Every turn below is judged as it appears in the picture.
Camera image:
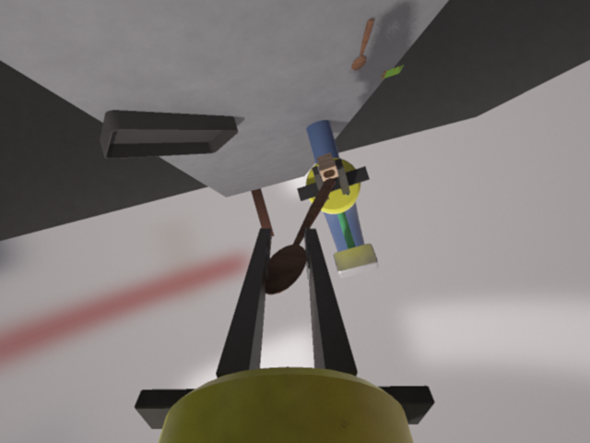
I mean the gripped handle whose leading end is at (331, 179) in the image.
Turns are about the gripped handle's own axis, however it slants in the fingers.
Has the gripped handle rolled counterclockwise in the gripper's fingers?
yes
